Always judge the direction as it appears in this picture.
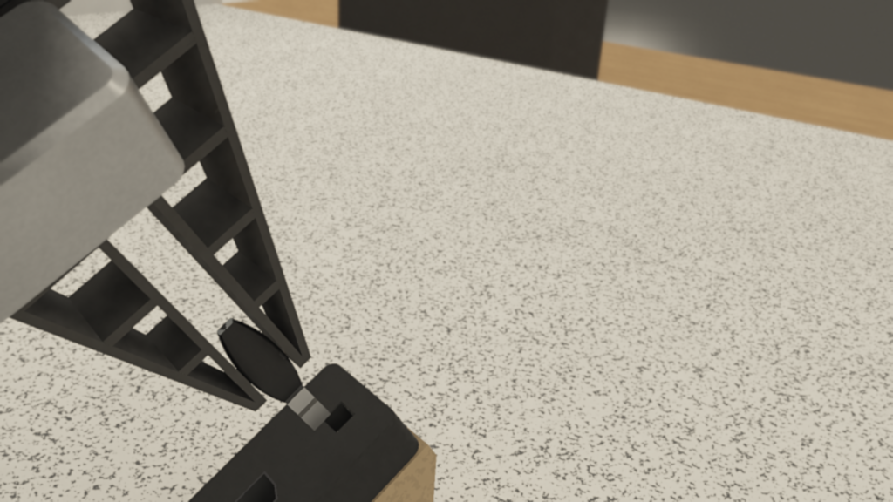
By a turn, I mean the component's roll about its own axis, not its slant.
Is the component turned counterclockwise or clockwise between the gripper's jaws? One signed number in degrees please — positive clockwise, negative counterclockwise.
0
